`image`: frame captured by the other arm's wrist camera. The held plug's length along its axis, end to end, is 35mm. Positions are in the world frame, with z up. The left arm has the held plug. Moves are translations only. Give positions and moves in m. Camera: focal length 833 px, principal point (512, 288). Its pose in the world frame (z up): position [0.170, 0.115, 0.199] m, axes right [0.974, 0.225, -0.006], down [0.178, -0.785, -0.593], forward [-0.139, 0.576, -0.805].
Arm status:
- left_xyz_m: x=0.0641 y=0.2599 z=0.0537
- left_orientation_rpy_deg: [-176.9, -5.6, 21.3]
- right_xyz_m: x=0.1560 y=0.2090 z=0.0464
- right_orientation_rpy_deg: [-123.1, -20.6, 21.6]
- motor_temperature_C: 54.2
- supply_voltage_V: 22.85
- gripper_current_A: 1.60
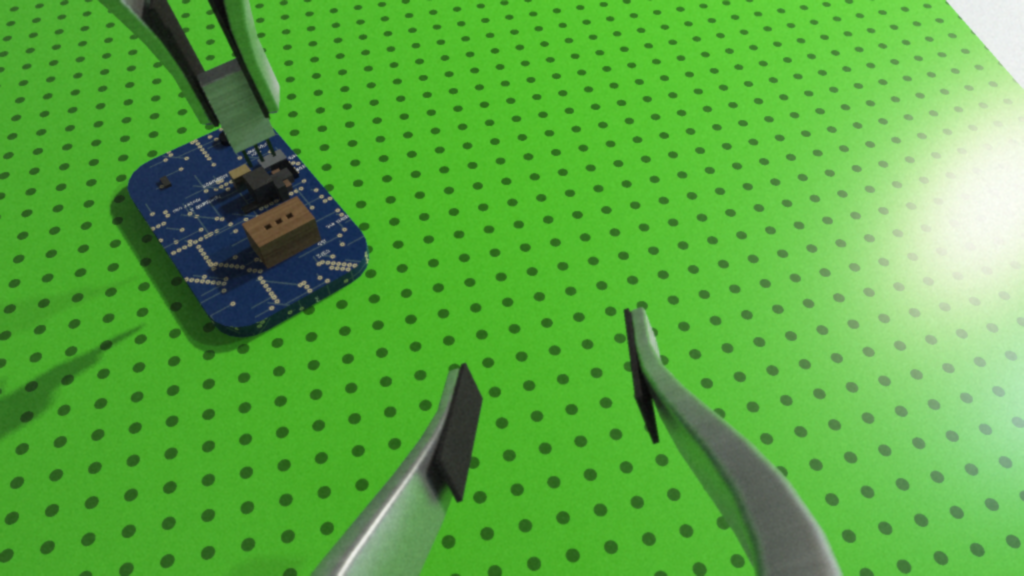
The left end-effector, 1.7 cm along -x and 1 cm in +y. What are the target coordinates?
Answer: x=0.0471 y=0.2699 z=0.0537
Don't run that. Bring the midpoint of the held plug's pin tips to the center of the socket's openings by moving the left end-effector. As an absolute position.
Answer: x=0.0662 y=0.2547 z=0.0345
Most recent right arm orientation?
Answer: [-123.1, -20.6, 21.6]
